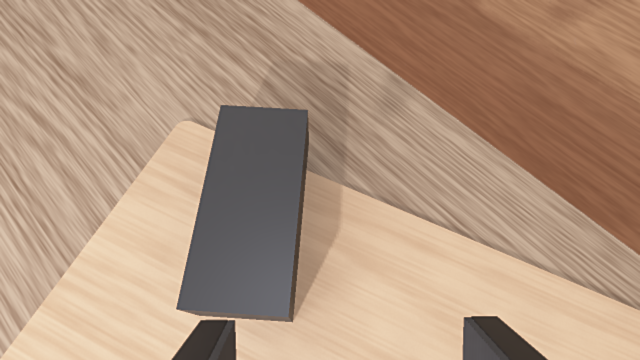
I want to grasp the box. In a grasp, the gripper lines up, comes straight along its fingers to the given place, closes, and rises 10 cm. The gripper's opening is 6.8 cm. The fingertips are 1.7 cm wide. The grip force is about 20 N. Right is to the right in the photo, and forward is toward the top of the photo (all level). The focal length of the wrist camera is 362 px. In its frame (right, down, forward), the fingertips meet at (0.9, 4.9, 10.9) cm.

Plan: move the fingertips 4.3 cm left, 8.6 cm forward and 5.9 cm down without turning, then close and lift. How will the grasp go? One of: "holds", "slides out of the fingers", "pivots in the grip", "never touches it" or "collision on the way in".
holds

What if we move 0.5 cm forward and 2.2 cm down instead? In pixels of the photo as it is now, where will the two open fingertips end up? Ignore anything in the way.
(249, 332) and (438, 329)

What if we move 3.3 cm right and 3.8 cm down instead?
(340, 346) and (511, 343)

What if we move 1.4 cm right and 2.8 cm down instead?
(288, 346) and (471, 343)

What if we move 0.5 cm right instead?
(252, 345) and (478, 342)
